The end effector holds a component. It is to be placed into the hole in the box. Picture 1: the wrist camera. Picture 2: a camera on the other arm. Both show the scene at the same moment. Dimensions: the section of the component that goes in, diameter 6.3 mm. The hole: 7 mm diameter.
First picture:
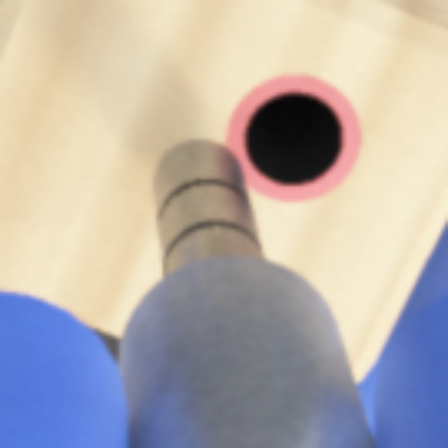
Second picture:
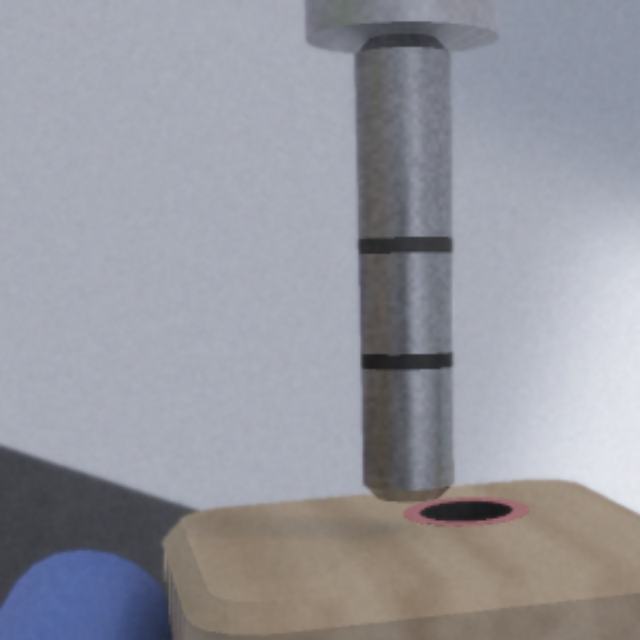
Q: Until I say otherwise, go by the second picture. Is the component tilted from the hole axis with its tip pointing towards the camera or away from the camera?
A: towards
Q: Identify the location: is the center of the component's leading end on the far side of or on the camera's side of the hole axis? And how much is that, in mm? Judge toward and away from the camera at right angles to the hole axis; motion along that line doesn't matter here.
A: camera's side, 5.6 mm
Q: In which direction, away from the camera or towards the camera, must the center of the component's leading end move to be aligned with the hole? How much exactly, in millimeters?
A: away, 5.6 mm
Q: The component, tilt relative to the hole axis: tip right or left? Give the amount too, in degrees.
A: left, 1°
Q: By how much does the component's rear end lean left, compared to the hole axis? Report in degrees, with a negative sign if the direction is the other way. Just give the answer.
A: -1
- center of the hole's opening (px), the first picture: [293, 139]
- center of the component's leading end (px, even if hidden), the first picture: [198, 178]
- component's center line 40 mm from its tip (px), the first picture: [246, 440]
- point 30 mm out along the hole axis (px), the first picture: [319, 324]
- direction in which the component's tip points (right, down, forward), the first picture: [-0.08, -0.43, 0.90]
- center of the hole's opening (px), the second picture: [466, 511]
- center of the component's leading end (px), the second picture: [408, 496]
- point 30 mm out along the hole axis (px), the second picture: [453, 82]
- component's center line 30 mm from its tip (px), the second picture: [402, 39]
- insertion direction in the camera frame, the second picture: [0.04, 0.96, 0.28]
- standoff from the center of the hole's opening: 2.5 mm
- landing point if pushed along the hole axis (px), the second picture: [410, 531]
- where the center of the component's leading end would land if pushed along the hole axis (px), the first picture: [197, 165]
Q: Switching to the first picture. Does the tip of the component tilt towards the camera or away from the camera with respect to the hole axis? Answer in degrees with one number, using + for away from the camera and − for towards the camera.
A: +1
